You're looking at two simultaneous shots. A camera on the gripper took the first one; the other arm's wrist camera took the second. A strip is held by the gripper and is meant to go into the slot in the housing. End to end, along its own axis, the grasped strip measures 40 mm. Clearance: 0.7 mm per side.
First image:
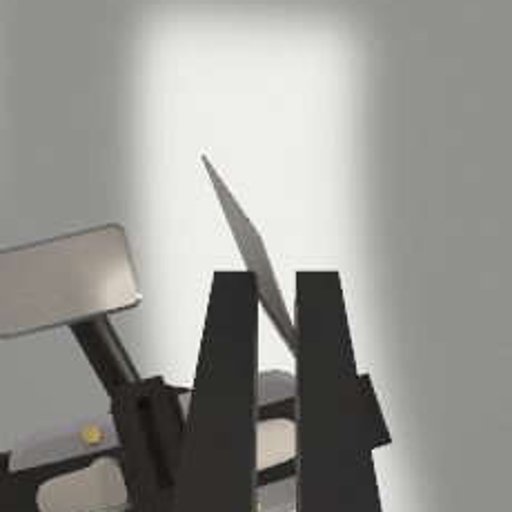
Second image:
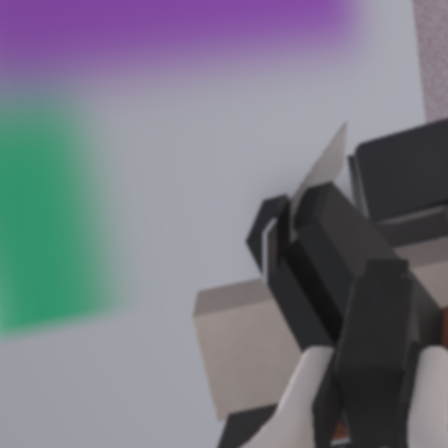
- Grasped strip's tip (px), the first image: (287,344)
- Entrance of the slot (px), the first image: (154,440)
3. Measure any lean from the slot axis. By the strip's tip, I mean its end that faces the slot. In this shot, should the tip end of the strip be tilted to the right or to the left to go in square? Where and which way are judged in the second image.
It should be tilted to the right.
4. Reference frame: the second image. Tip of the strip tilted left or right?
Left
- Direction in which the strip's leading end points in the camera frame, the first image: [0.17, 0.61, 0.77]
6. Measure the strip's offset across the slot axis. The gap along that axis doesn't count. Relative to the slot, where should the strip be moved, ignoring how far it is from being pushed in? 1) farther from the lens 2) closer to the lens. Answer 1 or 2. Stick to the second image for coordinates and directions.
1
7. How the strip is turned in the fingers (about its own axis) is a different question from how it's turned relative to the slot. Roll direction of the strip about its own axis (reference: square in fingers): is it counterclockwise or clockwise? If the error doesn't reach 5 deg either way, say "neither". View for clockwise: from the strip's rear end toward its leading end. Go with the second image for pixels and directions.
Counterclockwise
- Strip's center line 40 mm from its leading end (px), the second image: (344,144)
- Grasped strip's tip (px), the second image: (264,259)
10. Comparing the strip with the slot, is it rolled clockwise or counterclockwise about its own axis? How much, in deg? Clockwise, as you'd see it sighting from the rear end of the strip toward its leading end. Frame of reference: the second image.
Counterclockwise, 10 deg
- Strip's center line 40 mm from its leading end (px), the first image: (229,194)
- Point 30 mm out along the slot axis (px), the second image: (407,195)
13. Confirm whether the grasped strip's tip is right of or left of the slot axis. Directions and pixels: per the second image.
Left
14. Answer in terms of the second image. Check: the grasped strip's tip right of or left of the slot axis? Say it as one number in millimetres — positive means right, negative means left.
-24.7
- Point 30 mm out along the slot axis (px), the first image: (118,334)
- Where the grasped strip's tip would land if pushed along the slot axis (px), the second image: (262,265)
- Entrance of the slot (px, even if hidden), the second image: (391,296)
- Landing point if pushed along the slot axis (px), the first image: (287,349)
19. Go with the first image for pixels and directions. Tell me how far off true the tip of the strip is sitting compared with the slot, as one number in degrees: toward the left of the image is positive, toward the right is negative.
-11°
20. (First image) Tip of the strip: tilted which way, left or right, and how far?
11° to the right
